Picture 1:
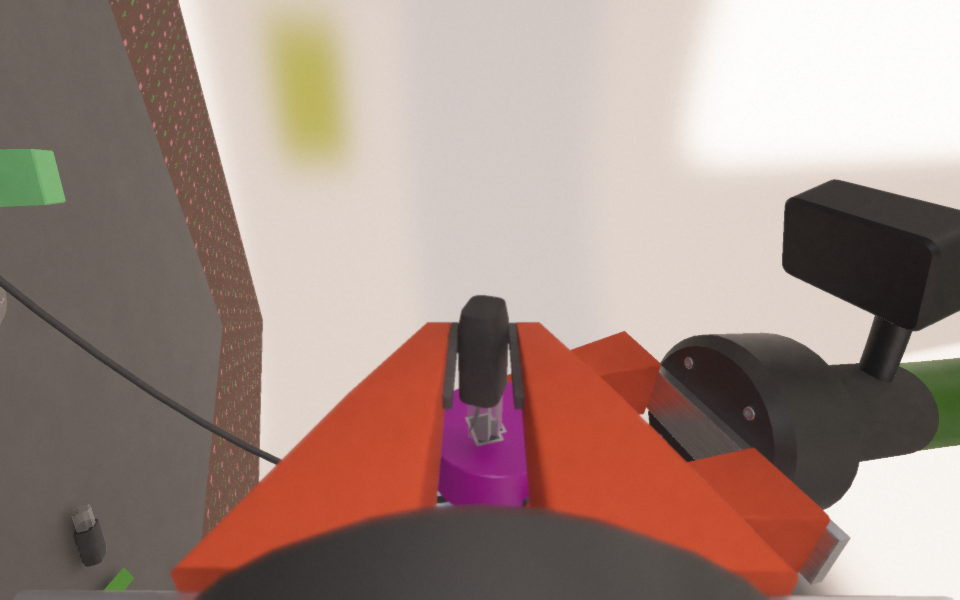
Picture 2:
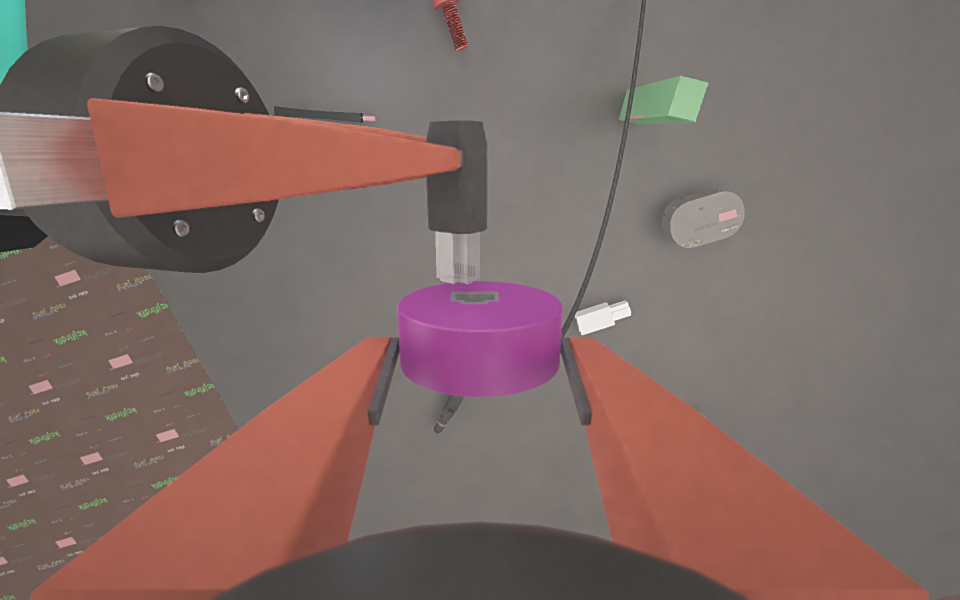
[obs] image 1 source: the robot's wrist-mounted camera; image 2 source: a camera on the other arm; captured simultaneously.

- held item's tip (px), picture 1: x=483, y=428
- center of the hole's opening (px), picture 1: x=483, y=428
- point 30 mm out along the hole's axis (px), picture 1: x=484, y=354
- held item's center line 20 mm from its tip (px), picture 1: x=483, y=378
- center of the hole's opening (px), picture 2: x=474, y=296
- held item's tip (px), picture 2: x=458, y=279
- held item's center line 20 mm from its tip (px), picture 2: x=457, y=212
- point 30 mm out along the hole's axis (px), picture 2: x=474, y=195
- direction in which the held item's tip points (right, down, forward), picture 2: [0.00, 0.96, 0.29]
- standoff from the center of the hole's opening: 5.0 mm
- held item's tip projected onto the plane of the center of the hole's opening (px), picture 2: x=458, y=295
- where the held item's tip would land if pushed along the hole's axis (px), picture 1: x=483, y=439

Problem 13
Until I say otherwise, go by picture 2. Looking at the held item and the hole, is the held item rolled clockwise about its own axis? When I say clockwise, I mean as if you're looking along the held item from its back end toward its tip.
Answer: yes

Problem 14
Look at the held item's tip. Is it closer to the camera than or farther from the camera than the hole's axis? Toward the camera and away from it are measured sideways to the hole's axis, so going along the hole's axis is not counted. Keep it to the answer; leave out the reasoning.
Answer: farther

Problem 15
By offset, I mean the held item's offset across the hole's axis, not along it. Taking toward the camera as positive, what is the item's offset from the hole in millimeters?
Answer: -1.9 mm

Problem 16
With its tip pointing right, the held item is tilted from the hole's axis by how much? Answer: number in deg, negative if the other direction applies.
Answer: 0

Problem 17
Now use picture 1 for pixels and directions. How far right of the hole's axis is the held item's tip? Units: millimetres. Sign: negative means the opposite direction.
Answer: -0.2
